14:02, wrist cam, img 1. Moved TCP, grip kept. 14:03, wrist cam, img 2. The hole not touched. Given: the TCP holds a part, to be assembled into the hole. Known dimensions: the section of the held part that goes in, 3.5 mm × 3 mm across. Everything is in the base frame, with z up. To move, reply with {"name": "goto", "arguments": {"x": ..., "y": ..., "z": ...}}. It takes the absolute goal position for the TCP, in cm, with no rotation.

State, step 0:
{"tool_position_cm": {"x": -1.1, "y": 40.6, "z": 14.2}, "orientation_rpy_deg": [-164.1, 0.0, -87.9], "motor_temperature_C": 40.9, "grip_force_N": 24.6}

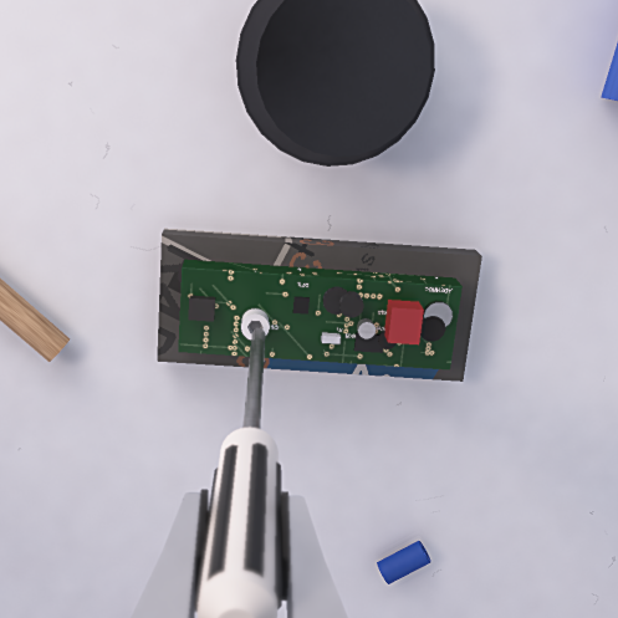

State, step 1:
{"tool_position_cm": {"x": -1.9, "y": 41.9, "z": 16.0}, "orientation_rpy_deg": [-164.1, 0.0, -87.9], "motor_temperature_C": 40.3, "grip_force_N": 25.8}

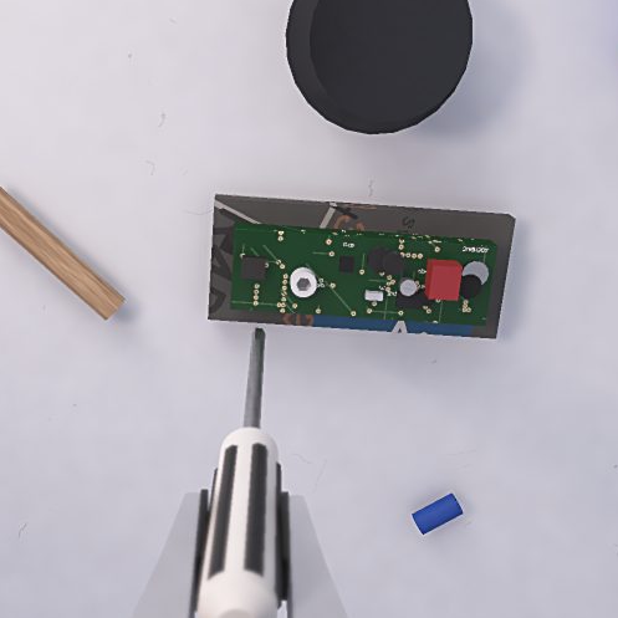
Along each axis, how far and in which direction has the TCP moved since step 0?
{"x": -0.8, "y": 1.3, "z": 1.8}

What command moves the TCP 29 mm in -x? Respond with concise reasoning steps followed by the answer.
Now at {"x": -1.9, "y": 41.9, "z": 16.0}
Move by {"x": -2.9, "y": 0.0, "z": 0.0}
x: -1.9 - 2.9 = -4.8
y: 41.9 + 0.0 = 41.9
z: 16.0 + 0.0 = 16.0
Answer: {"name": "goto", "arguments": {"x": -4.8, "y": 41.9, "z": 16.0}}

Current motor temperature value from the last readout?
40.3 C
